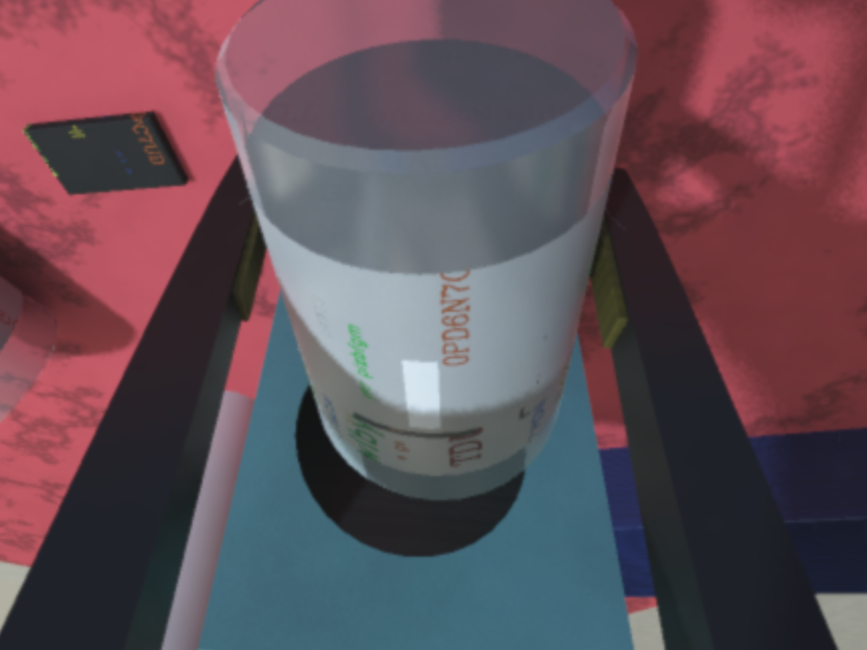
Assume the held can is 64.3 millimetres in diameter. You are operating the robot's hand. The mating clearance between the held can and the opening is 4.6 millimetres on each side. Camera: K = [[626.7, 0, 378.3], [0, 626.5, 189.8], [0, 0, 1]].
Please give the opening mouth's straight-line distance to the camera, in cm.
21.3 cm

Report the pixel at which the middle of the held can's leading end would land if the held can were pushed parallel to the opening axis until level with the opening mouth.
[420, 441]

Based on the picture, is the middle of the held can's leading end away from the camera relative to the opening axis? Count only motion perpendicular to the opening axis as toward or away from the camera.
No

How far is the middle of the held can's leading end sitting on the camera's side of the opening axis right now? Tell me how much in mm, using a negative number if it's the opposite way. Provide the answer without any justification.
3.3

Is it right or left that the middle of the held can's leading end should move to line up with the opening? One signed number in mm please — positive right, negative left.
-3.5

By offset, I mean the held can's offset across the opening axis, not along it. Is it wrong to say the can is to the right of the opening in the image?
No

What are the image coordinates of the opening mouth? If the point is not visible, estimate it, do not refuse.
[411, 427]

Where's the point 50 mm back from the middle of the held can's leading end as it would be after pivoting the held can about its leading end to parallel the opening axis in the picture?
[465, 260]

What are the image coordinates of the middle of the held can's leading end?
[436, 378]

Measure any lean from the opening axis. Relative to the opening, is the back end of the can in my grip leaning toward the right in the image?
No

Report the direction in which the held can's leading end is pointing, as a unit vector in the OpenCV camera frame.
[0.09, 0.73, 0.68]
